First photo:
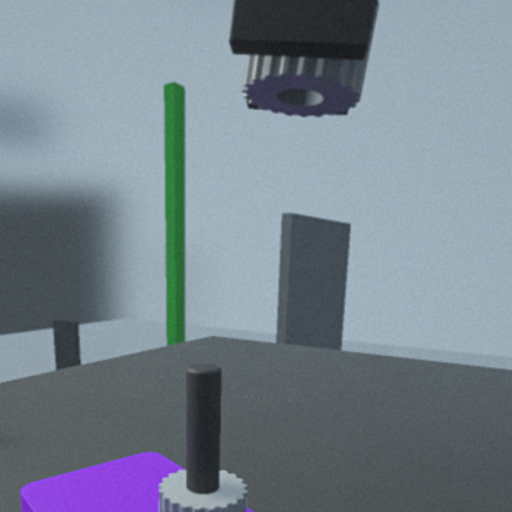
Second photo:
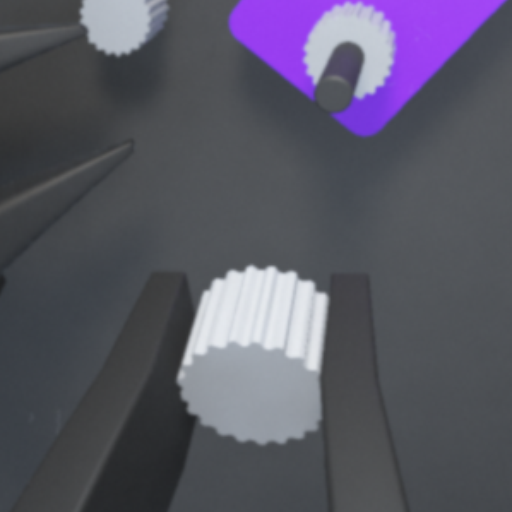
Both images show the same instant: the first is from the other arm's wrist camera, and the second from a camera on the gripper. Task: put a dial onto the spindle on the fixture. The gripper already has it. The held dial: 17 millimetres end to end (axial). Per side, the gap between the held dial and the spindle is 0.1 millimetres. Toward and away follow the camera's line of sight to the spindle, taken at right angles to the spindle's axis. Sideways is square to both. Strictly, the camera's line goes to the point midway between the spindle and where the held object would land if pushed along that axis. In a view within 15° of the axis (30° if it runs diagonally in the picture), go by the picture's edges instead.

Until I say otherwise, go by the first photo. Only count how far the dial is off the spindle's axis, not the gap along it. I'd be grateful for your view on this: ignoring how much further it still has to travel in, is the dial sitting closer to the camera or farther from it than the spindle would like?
closer
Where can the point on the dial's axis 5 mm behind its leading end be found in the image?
(304, 70)
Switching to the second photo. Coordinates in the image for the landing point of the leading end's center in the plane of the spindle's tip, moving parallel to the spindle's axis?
(315, 177)
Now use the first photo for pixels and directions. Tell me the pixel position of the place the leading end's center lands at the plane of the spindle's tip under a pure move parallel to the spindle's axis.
(285, 376)
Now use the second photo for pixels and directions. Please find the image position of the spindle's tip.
(333, 95)
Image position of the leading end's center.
(268, 321)
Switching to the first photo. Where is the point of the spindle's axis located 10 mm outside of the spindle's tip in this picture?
(204, 327)
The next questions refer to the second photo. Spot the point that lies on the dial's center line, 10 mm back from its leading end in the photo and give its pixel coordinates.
(259, 364)
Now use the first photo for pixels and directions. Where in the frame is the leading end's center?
(299, 97)
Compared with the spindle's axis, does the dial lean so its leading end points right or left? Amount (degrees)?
8° left
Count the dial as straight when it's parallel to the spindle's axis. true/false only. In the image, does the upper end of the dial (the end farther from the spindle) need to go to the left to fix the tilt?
true
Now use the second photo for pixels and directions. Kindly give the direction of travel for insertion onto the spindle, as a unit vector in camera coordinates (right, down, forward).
[0.05, -0.50, 0.87]
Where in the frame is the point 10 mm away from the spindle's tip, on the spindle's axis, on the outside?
(327, 110)
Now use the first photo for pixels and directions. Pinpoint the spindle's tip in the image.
(203, 367)
